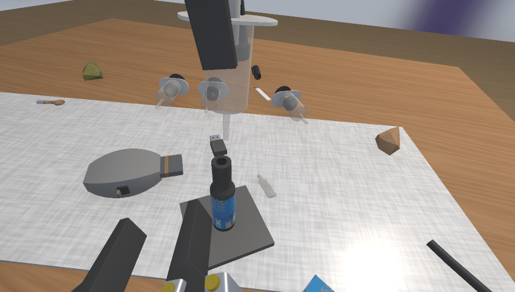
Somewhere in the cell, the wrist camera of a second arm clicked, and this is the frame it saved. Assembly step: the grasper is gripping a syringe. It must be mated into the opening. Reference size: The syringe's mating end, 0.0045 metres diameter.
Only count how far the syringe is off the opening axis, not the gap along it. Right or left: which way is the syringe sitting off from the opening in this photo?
right
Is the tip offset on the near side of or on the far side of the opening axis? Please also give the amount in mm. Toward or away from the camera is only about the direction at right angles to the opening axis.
3.1 mm to the far side
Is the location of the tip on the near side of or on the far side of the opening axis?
Far side
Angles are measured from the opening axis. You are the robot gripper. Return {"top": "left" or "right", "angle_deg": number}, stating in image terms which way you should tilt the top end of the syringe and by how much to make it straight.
{"top": "left", "angle_deg": 3}
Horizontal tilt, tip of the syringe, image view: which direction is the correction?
Right
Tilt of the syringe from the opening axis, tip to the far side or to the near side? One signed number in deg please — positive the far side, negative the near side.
-4
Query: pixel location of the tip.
(225, 139)
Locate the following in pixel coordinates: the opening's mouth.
(221, 161)
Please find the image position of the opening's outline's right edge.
(226, 161)
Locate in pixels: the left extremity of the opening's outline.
(215, 161)
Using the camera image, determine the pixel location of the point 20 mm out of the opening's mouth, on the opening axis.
(220, 137)
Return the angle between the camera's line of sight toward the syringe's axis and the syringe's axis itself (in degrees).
57
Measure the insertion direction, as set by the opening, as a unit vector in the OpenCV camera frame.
[-0.05, 0.77, 0.63]
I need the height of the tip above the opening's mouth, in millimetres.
16.1
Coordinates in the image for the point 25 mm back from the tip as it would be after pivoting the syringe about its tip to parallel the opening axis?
(224, 104)
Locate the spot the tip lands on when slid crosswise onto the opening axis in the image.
(220, 142)
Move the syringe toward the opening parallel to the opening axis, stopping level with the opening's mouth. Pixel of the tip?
(226, 158)
